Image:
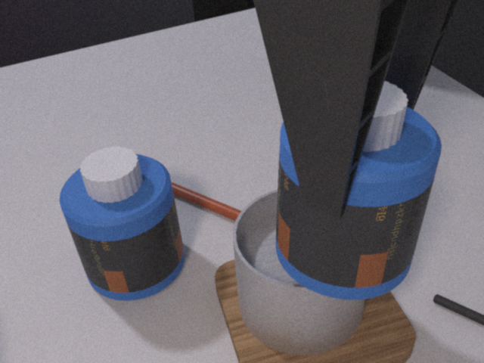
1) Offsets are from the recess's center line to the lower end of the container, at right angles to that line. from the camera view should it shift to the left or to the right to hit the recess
to the left

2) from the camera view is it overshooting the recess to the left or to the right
to the right

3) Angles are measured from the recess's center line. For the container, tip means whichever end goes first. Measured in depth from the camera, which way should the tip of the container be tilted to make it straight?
Away from the camera

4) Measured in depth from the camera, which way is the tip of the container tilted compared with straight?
Toward the camera

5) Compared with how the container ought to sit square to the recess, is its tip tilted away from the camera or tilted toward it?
Toward it

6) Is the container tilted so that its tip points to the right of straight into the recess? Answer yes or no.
no

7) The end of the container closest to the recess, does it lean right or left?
It leans left.

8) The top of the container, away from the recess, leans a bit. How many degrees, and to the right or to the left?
2° to the right

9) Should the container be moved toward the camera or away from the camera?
away from the camera
